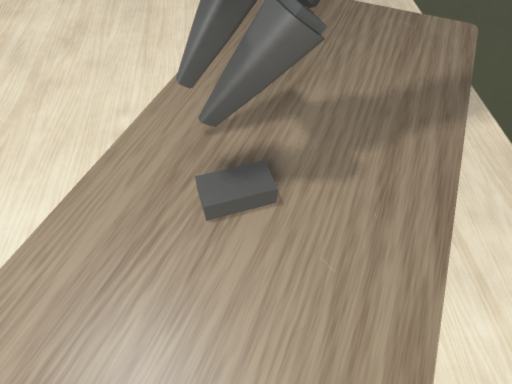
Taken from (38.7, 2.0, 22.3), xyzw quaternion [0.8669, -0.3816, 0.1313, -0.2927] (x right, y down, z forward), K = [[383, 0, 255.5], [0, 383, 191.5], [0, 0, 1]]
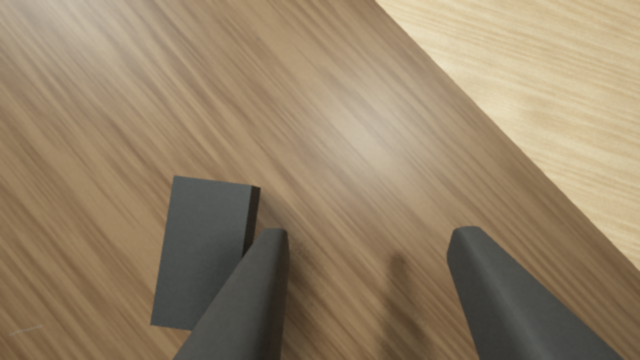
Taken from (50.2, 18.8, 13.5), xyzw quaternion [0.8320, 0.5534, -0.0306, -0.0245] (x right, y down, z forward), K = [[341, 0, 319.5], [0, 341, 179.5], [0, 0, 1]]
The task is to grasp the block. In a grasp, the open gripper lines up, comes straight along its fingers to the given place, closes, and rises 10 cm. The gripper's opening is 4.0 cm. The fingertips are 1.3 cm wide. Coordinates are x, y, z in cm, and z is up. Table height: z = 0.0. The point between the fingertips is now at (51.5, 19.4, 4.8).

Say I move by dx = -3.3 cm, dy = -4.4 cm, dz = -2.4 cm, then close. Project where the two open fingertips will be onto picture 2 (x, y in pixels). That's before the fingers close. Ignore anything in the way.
(136, 194) and (257, 192)

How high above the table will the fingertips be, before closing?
2.4 cm

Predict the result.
The fingers miss it, and close on air.

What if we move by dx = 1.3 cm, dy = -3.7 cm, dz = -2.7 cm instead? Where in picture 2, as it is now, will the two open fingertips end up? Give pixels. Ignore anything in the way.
(207, 316) and (330, 315)

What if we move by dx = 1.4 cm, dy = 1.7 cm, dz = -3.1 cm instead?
(360, 254) and (480, 253)
